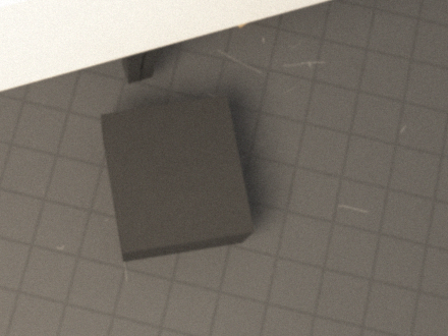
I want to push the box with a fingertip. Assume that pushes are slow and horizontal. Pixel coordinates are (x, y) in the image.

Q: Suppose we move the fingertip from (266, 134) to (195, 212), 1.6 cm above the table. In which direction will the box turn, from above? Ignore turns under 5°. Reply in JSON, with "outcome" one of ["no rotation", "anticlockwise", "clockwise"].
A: {"outcome": "clockwise"}
